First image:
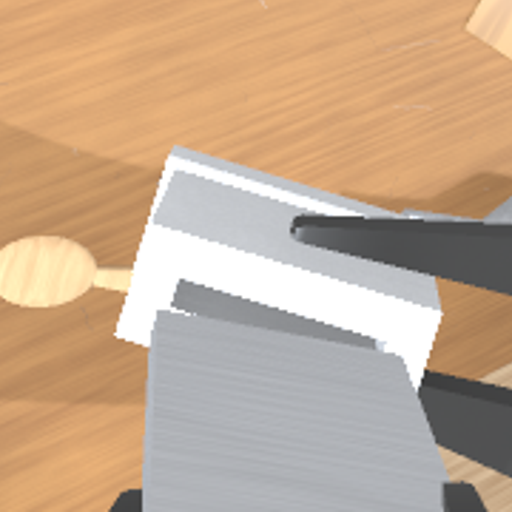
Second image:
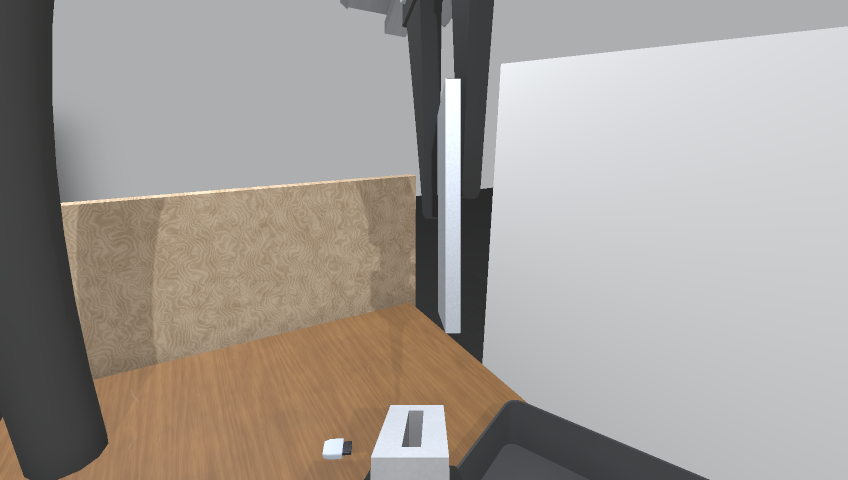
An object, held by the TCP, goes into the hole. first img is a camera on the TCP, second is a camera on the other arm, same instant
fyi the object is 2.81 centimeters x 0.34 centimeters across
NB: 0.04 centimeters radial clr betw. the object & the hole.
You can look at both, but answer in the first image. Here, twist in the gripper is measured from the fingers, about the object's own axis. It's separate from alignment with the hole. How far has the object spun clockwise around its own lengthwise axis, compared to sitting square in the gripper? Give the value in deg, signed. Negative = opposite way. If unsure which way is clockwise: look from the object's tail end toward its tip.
16

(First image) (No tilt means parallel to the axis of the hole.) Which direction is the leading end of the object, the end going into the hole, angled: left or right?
left

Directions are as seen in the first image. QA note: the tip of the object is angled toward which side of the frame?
Left

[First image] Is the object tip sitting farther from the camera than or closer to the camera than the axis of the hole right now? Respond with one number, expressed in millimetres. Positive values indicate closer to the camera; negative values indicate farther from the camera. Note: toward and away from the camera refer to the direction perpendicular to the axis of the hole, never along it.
9

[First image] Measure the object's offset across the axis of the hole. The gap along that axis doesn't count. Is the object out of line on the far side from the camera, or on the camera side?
On the camera side, 9 mm.

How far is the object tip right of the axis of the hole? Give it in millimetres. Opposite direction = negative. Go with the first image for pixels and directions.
0

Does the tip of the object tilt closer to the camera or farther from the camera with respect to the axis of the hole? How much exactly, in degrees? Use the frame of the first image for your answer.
closer, 1 deg

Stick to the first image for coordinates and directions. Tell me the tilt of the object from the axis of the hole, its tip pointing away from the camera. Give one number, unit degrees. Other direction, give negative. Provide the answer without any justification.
-1
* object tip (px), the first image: (277, 345)
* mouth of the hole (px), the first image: (278, 324)
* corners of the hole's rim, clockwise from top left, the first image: (178, 277), (387, 341), (377, 371), (169, 307)
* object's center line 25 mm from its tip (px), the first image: (300, 479)
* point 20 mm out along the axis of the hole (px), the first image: (269, 399)
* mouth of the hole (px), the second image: (414, 426)
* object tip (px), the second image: (447, 321)
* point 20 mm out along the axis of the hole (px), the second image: (413, 343)
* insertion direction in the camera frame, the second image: [0.01, 0.99, -0.13]
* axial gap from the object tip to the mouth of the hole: 25 mm
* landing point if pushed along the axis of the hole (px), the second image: (449, 424)
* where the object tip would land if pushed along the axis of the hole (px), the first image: (287, 258)

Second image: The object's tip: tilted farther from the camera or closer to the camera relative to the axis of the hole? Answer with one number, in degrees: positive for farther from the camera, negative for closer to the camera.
8

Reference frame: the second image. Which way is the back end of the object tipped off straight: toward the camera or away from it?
The back end is tipped toward the camera.
